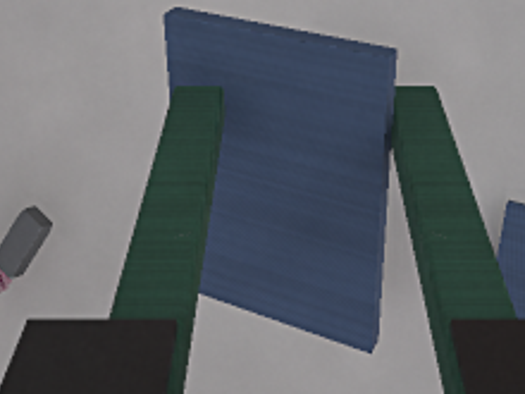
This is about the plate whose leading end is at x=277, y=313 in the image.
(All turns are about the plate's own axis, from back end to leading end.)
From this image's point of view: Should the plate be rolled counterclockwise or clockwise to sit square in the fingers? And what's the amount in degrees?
counterclockwise, 25.5 degrees
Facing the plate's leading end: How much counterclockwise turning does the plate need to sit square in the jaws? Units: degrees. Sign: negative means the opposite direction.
-25.5
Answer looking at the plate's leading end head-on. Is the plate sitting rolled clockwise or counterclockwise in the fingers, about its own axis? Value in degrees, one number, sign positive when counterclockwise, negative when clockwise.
25.5
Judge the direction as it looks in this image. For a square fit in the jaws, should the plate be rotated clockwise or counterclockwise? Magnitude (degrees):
counterclockwise, 25.5 degrees
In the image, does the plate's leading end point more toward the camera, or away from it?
away
